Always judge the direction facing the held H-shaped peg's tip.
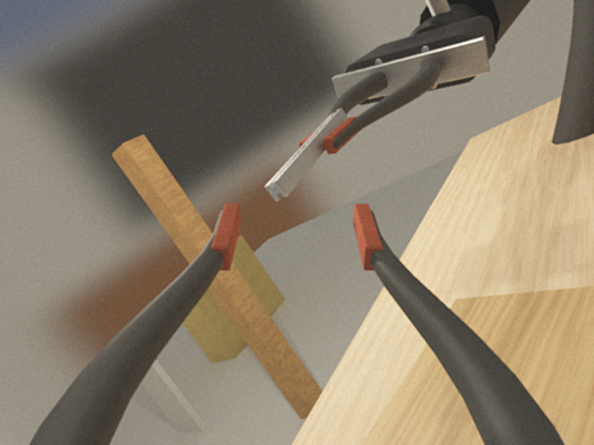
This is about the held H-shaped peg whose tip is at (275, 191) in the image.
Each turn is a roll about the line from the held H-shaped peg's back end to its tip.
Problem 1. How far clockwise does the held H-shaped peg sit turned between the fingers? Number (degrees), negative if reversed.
-17
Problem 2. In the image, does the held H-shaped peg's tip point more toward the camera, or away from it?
Toward
